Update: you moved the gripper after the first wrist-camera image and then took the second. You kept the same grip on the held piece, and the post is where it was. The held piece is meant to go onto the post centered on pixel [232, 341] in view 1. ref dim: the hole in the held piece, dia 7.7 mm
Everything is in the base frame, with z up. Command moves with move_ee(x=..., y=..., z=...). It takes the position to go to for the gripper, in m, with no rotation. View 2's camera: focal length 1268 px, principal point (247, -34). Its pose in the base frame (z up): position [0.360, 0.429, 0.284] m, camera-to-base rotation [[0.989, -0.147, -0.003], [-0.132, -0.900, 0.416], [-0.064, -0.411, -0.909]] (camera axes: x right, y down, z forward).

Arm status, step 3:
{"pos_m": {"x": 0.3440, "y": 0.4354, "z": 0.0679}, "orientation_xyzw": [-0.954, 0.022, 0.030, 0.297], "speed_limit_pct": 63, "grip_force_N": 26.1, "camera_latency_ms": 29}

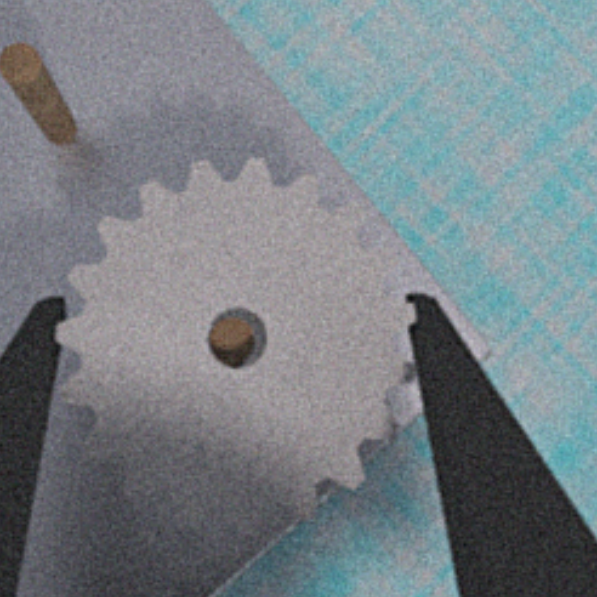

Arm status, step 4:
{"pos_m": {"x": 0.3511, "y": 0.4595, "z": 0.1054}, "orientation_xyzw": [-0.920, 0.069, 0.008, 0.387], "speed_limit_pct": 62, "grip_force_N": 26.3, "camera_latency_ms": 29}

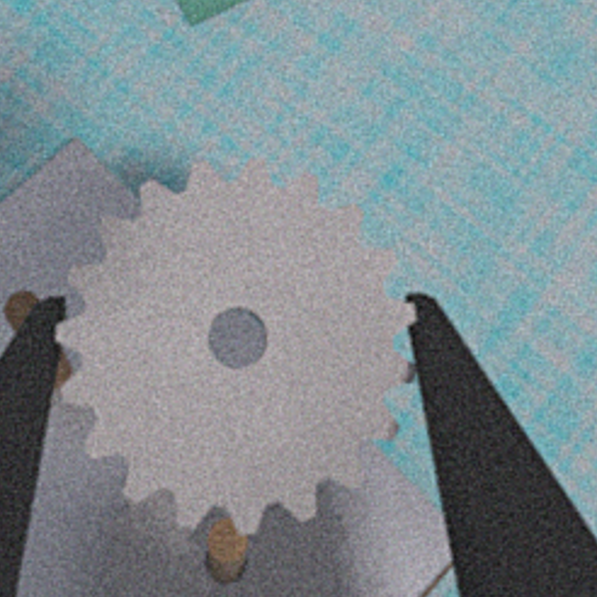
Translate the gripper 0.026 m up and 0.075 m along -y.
move_ee(x=0.3511, y=0.3845, z=0.1314)
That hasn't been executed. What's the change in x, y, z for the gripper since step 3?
{"x": 0.0071, "y": 0.0241, "z": 0.0375}
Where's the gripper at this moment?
{"x": 0.3511, "y": 0.4595, "z": 0.1054}
